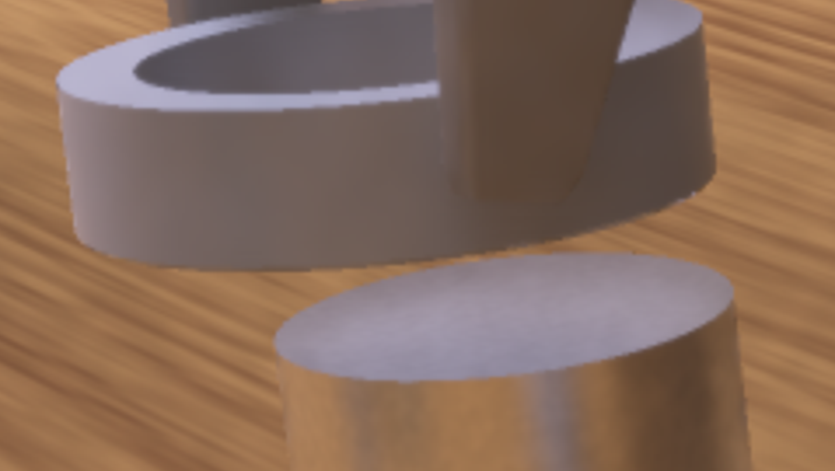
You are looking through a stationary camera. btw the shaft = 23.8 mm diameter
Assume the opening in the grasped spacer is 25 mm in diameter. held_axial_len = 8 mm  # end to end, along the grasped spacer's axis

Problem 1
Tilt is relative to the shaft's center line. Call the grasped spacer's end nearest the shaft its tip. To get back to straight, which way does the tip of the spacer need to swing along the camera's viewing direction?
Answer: Away from the camera

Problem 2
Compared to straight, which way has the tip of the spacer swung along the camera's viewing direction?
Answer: Toward the camera

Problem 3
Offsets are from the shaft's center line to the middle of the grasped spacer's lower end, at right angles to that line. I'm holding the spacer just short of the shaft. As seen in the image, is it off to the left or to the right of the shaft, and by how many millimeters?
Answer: To the left, 4.7 mm

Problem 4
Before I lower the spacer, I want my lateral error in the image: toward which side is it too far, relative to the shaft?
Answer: The left.

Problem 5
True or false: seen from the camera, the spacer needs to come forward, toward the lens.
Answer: False

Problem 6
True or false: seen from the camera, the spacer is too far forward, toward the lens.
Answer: True

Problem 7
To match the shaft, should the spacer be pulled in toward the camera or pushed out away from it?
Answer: Pushed out
